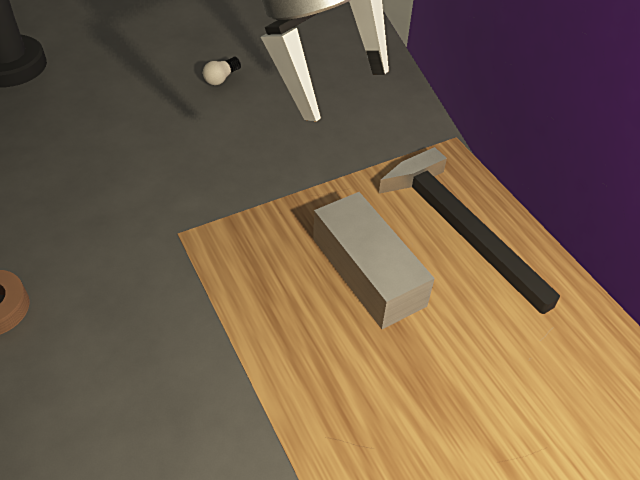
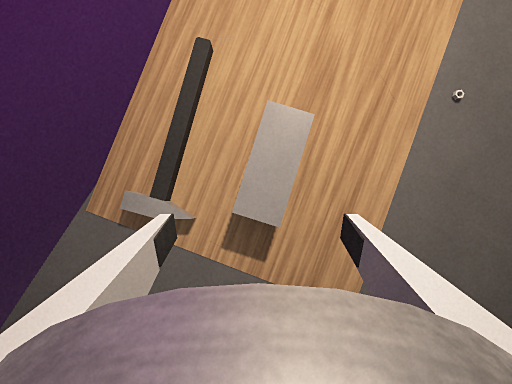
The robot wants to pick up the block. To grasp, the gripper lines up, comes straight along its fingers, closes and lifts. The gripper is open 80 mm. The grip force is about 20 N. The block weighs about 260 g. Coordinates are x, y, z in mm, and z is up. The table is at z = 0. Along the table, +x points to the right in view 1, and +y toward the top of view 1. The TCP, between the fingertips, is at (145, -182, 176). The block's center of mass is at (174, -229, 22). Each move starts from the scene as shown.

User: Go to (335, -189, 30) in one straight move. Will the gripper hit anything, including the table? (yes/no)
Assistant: no

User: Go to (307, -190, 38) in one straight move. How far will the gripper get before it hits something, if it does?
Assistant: All the way

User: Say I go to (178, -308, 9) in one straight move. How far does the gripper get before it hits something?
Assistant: About 164 mm

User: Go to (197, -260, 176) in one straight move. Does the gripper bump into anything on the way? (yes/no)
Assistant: no

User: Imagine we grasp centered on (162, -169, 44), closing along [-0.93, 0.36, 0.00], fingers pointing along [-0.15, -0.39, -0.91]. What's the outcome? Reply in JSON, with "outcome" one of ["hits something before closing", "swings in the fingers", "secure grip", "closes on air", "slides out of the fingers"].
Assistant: {"outcome": "slides out of the fingers"}

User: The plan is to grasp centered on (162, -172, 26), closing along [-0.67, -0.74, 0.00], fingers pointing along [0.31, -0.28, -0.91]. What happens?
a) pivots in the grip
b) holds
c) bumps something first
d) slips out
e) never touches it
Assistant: c
